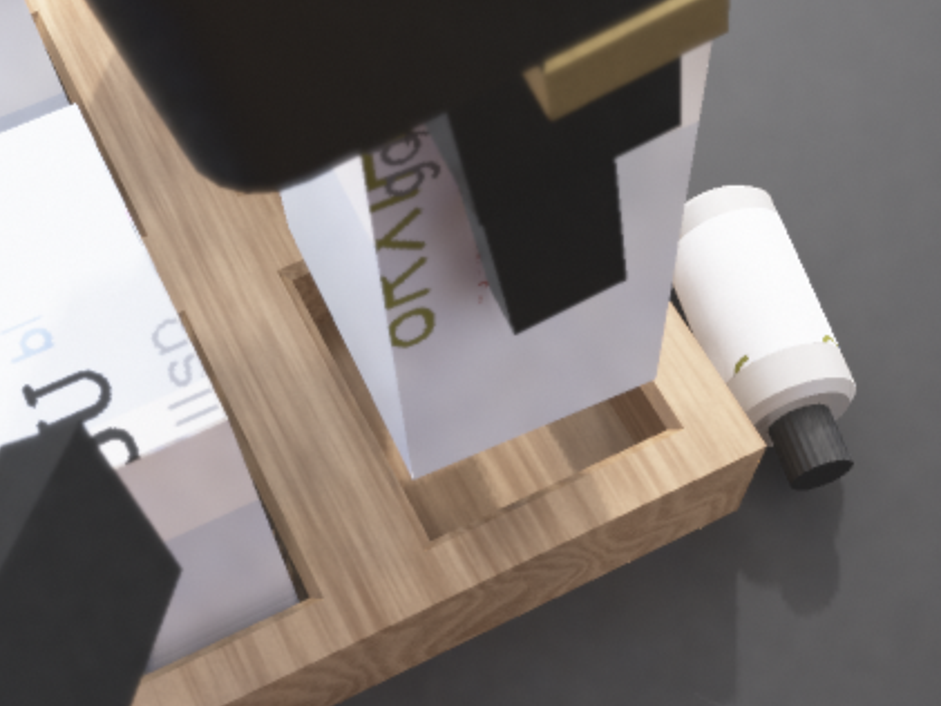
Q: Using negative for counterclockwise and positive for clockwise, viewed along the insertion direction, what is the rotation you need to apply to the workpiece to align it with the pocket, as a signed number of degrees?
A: -2.4°

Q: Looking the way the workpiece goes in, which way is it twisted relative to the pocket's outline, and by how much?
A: Clockwise, 2.4°

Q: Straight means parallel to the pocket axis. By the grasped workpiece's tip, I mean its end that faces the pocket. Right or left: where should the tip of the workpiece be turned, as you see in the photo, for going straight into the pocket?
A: left

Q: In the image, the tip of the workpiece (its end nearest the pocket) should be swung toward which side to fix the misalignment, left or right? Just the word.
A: left

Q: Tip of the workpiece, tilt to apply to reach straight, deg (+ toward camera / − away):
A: -3.5°

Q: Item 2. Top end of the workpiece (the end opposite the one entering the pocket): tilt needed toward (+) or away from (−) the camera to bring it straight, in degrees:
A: 3.5°

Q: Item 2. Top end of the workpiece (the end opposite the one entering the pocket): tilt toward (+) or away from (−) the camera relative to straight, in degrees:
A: -3.5°

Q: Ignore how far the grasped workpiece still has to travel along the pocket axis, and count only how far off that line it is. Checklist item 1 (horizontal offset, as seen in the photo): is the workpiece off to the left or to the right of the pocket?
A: Left

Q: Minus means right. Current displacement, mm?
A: 1.4 mm

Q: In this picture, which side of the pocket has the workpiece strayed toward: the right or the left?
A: It has strayed toward the left.
